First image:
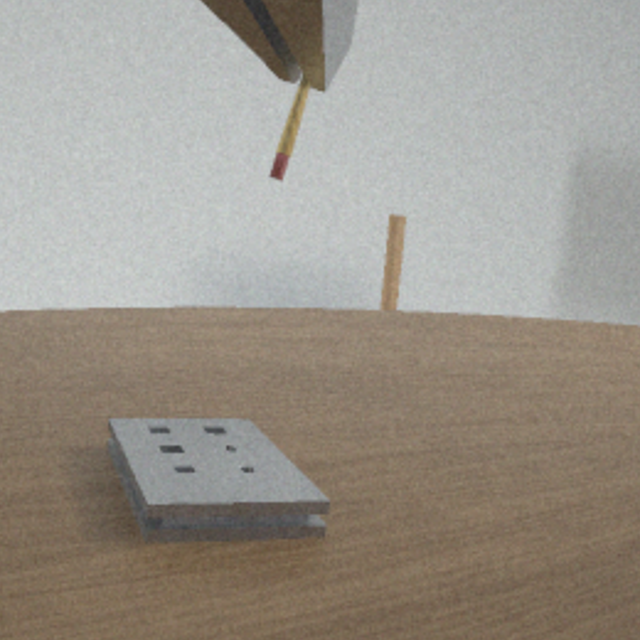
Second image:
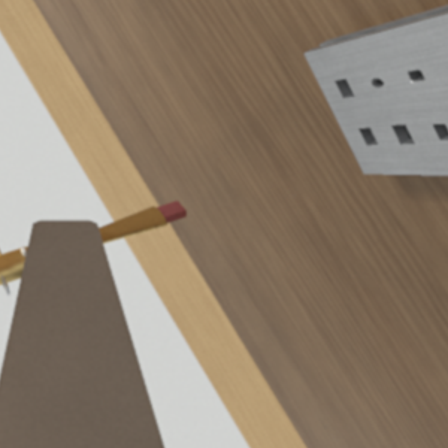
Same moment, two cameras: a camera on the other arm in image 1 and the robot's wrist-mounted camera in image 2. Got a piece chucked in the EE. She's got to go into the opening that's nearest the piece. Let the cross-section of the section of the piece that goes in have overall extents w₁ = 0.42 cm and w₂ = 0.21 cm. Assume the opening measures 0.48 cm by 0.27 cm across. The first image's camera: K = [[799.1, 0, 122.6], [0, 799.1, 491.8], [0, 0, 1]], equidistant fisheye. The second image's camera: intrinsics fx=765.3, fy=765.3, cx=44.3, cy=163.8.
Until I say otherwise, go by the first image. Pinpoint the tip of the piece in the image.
[275, 179]
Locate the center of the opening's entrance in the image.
[247, 469]
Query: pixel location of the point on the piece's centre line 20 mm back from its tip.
[303, 91]
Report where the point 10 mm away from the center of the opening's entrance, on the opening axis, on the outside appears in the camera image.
[252, 426]
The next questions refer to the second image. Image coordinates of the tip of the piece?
[181, 208]
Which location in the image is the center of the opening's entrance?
[415, 76]
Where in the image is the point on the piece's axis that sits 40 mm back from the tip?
[11, 265]
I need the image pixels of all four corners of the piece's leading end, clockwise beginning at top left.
[176, 199], [186, 210], [186, 217], [176, 206]
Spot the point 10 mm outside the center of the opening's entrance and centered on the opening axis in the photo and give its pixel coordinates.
[381, 96]
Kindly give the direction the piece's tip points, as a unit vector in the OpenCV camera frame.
[0.92, -0.28, 0.26]
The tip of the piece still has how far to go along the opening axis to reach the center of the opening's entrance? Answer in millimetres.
64.5 mm
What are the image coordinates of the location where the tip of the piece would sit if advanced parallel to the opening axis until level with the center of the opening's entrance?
[411, 72]
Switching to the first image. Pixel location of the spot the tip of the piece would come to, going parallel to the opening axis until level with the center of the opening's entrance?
[251, 467]
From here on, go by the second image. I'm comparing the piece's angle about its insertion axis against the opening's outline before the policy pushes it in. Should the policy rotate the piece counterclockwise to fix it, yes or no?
Yes.
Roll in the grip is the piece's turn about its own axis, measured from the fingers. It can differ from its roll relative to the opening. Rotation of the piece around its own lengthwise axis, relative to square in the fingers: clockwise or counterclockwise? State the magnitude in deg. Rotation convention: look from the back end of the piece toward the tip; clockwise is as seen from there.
Can't tell exactly from this view: probably between 8.0° clockwise and 23.0° counterclockwise. I'd look again from closer, or from another side.
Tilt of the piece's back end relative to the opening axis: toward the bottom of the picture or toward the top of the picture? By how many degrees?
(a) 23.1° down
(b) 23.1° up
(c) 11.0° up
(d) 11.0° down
c
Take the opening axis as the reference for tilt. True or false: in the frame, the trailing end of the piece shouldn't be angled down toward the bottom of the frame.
False
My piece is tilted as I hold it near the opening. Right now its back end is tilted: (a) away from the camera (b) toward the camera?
b
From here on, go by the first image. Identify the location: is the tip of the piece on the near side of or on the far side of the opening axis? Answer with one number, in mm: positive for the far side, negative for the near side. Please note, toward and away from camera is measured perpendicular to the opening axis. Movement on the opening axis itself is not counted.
+1.2
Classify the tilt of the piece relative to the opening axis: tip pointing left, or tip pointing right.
Left
